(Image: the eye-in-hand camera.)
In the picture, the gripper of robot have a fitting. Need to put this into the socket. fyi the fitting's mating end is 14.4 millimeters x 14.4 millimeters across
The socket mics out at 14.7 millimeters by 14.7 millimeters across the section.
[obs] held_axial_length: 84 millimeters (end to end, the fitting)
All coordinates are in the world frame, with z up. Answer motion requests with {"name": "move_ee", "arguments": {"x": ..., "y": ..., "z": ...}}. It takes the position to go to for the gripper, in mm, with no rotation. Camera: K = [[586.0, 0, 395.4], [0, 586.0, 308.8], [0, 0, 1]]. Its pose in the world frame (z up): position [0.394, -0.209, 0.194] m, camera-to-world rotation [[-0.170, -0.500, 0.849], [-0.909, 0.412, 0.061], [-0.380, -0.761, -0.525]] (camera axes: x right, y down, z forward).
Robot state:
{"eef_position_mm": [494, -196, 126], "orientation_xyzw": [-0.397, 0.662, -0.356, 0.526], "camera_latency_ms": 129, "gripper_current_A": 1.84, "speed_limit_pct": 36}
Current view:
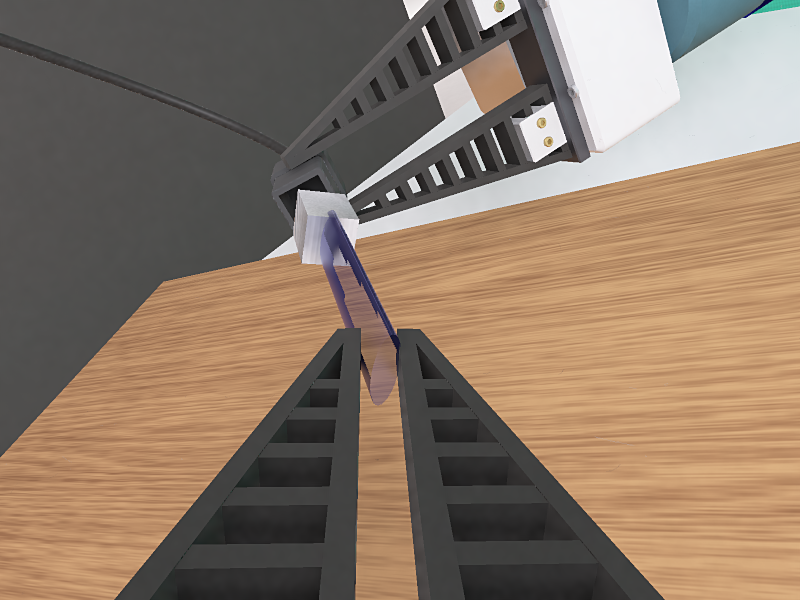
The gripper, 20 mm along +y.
{"name": "move_ee", "arguments": {"x": 494, "y": -176, "z": 126}}

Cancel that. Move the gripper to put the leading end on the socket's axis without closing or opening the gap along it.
{"name": "move_ee", "arguments": {"x": 494, "y": -193, "z": 127}}
